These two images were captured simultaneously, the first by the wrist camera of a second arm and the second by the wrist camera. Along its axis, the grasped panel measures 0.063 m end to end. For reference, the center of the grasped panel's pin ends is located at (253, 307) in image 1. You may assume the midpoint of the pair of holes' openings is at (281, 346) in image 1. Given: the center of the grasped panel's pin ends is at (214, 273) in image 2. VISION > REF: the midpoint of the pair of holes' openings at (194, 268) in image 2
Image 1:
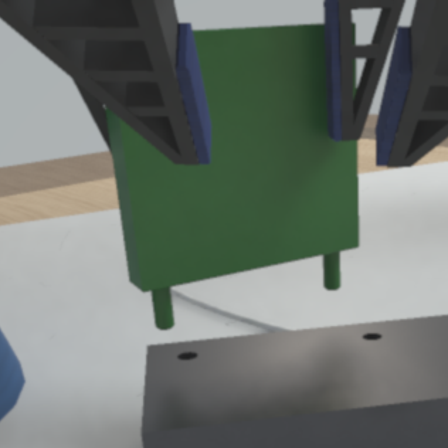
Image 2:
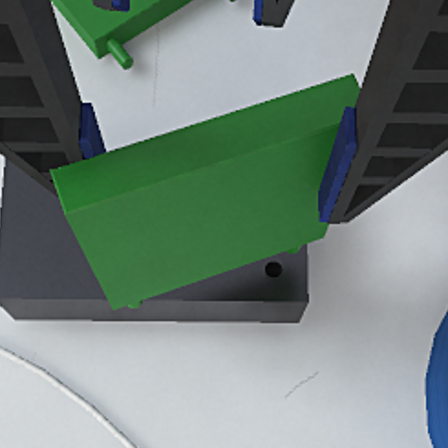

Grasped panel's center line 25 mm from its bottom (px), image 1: (245, 205)
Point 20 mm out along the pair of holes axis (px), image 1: (276, 267)
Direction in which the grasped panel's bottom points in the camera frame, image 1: [0.05, 0.92, 0.38]
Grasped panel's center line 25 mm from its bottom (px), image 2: (214, 234)
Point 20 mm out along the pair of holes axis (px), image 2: (191, 239)
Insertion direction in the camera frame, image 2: [-0.02, 0.22, 0.98]
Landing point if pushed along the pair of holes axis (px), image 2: (214, 285)
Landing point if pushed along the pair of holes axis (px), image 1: (255, 341)
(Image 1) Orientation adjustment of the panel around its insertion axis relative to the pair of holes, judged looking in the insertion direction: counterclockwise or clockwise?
clockwise
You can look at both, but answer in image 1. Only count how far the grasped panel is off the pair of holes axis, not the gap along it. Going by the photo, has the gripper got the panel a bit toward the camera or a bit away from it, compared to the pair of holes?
A bit away from the camera, 4.4 mm.
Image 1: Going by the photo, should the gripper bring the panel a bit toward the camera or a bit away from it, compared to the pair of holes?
A bit toward the camera, 4.4 mm.
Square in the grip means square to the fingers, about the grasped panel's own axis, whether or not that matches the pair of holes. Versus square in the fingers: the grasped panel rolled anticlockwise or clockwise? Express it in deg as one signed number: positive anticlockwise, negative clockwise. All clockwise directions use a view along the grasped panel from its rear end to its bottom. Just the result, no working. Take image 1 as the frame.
21
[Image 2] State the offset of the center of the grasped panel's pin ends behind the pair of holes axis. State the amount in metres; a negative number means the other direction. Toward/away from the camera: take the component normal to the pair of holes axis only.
-0.0052
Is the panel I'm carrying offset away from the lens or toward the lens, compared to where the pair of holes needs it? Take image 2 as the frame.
It's offset toward the lens.
